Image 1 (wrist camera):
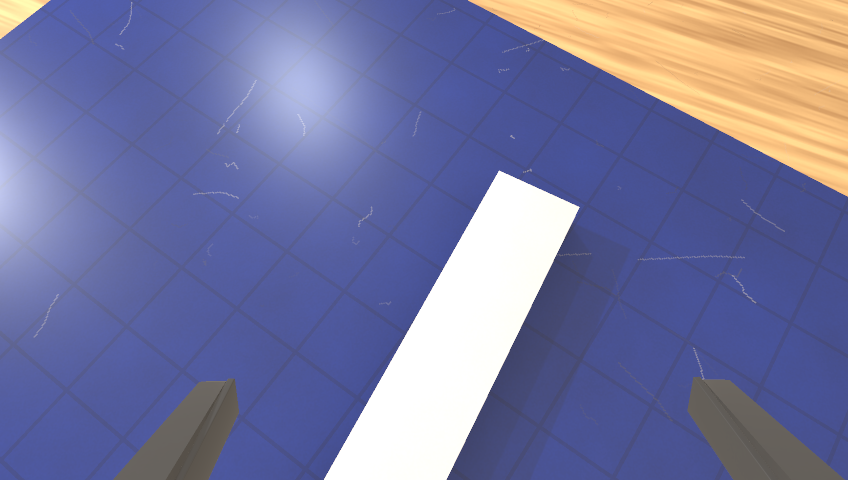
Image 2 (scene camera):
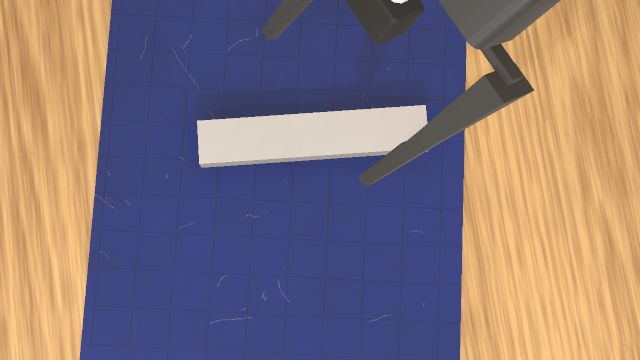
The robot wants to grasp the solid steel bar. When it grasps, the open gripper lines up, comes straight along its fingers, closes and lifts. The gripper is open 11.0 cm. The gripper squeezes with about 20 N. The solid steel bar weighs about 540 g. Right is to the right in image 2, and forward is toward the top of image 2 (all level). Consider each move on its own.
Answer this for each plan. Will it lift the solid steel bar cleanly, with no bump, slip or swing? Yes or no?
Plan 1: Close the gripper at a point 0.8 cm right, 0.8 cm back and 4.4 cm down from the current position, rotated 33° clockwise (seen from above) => Yes
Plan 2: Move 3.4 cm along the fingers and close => No
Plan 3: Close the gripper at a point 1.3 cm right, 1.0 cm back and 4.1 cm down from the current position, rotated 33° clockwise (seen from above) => Yes
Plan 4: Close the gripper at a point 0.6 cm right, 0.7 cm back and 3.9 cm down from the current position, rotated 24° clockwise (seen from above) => Yes
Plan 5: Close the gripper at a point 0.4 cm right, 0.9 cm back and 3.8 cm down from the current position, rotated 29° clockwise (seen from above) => Yes
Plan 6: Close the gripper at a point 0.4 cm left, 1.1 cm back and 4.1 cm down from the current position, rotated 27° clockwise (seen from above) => Yes
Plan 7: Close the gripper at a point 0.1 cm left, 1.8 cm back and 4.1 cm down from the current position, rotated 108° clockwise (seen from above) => No
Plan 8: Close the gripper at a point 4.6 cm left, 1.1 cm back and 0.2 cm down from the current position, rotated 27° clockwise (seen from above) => No
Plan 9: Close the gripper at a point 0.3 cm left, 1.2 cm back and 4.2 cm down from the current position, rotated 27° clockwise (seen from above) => Yes
